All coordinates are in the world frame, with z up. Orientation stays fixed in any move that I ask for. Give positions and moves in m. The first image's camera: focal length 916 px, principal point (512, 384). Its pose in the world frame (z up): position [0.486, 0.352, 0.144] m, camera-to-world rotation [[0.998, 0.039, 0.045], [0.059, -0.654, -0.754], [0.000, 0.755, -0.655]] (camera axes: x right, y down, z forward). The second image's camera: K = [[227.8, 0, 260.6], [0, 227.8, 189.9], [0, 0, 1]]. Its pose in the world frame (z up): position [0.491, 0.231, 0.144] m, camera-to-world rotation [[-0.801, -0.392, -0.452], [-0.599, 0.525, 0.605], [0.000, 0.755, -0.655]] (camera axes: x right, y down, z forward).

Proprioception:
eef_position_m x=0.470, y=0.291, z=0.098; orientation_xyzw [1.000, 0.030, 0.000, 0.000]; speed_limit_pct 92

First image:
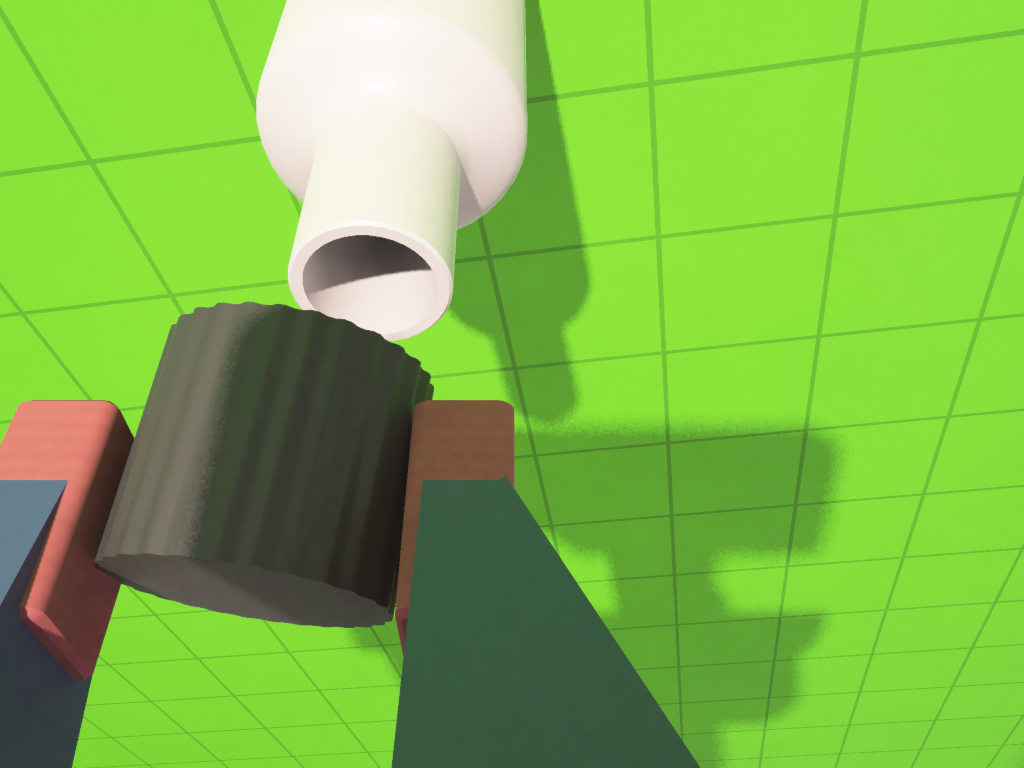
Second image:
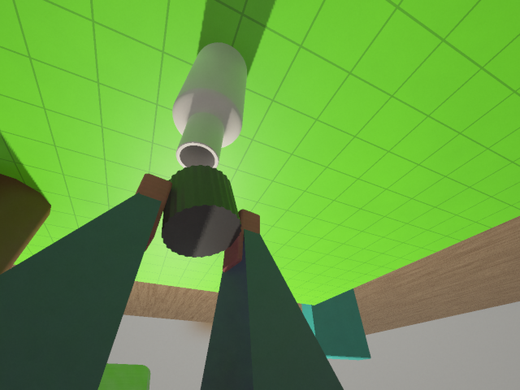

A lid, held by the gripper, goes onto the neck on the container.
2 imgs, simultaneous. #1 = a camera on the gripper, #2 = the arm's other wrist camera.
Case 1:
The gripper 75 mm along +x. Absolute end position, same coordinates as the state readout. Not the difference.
x=0.545, y=0.291, z=0.098
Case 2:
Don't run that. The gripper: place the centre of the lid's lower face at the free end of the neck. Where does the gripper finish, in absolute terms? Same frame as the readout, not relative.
x=0.474, y=0.289, z=0.085
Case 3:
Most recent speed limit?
92%
